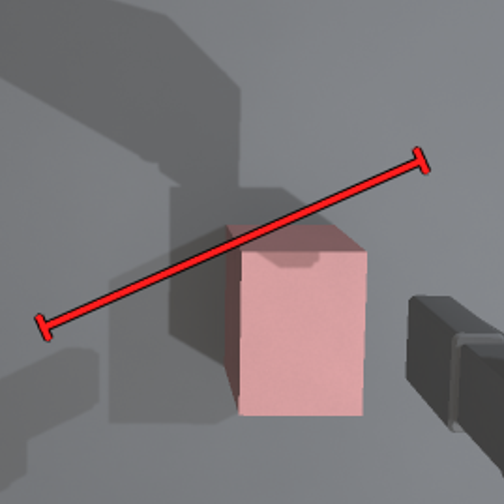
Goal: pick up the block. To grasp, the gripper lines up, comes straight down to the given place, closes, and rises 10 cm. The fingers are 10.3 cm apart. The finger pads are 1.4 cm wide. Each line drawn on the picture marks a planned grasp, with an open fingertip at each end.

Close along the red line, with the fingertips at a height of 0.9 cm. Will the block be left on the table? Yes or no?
Yes
